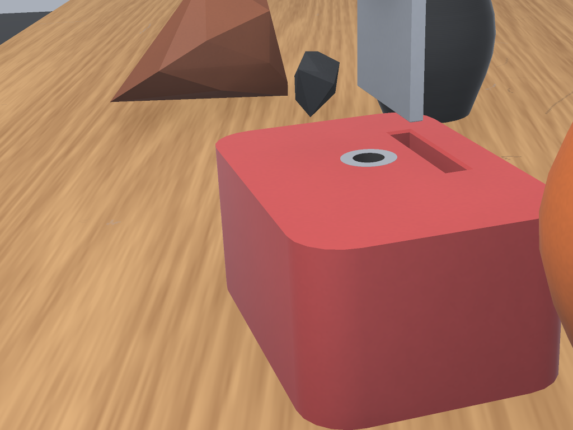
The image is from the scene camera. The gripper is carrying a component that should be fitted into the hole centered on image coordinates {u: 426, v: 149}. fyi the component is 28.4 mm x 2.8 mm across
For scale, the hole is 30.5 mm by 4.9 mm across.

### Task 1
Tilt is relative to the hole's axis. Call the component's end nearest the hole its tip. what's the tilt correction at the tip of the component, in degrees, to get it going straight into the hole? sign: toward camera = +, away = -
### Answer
+2°
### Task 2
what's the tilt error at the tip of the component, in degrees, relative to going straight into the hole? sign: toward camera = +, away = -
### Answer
-2°
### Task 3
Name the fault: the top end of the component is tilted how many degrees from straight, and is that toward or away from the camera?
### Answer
2 degrees toward the camera
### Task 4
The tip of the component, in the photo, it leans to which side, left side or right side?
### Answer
left
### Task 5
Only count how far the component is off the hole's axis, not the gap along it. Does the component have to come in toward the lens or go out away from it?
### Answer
out
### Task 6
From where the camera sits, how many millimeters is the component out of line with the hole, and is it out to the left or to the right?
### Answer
8 mm, to the left
